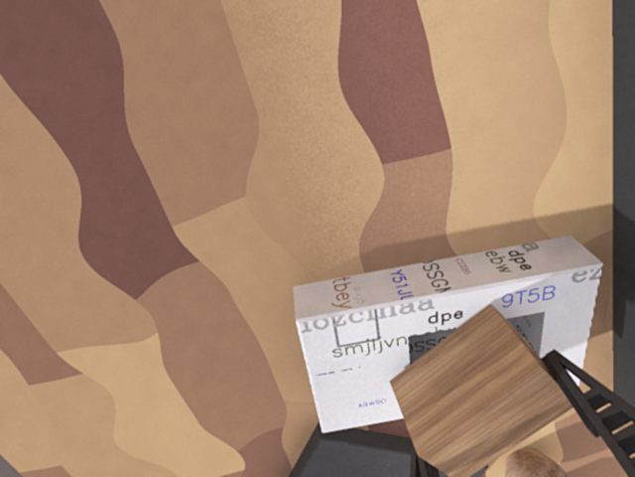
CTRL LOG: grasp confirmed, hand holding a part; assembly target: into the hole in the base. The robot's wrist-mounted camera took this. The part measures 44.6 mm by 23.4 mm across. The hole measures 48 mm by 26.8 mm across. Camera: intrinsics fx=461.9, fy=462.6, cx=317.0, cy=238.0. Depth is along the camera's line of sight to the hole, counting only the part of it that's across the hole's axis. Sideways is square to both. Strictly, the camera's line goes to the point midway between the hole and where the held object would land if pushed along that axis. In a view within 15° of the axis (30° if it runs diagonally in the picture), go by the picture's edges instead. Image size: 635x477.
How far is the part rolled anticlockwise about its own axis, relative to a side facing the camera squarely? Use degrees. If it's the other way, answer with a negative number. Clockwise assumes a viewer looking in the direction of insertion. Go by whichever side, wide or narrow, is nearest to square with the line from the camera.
13

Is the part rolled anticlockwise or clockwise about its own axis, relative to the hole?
anticlockwise

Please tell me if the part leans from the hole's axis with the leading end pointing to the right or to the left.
left

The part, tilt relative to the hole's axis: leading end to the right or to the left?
left

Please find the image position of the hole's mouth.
(475, 352)

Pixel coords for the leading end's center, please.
(456, 359)

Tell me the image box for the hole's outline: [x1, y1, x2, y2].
[407, 311, 545, 389]

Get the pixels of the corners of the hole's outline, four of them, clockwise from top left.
(407, 336), (545, 311), (538, 366), (411, 389)

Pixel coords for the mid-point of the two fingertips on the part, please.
(482, 400)

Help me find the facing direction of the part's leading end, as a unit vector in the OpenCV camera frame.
[-0.15, -0.48, 0.87]

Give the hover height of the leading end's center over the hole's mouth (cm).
0.18 cm

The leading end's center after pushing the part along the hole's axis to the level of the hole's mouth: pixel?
(454, 355)

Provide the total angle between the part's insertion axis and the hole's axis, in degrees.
4 degrees
